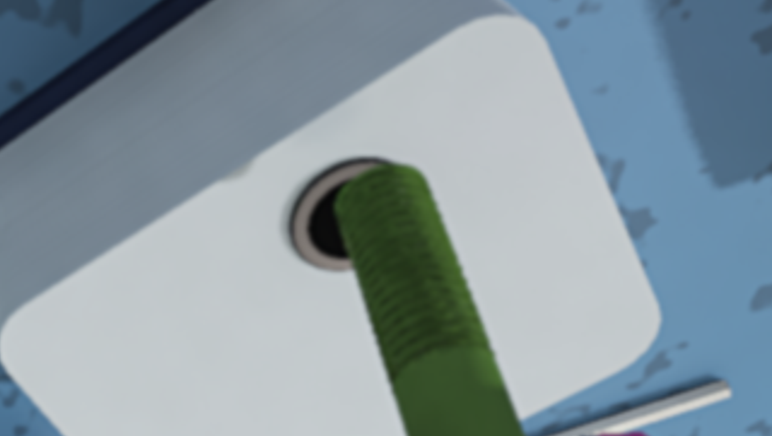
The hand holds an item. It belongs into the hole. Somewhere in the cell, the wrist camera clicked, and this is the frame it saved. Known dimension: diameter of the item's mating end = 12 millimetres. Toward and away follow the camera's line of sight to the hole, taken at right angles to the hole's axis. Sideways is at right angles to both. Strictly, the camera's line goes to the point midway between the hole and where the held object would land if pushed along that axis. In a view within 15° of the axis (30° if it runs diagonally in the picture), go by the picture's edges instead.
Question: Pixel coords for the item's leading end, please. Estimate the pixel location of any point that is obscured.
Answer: (380, 195)

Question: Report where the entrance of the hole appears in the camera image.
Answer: (354, 218)

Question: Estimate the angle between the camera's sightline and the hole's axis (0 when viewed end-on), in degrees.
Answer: 35

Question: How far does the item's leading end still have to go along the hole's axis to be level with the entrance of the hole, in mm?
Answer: 11.4 mm

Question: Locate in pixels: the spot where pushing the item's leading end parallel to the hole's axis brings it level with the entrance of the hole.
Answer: (353, 157)

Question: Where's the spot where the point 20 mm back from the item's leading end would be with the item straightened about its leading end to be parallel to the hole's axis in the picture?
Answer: (435, 274)

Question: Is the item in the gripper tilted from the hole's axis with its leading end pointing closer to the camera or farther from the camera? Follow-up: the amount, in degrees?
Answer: 10 degrees closer

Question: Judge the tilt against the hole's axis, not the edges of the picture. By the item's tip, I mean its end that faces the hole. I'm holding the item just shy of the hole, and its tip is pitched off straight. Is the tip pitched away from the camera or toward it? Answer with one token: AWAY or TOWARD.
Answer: TOWARD

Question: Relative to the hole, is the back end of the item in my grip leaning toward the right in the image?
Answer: No

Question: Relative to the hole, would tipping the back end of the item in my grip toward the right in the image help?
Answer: Yes

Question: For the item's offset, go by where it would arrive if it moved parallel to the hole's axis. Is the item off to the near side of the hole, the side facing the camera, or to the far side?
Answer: near

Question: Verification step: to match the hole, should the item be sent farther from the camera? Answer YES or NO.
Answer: YES
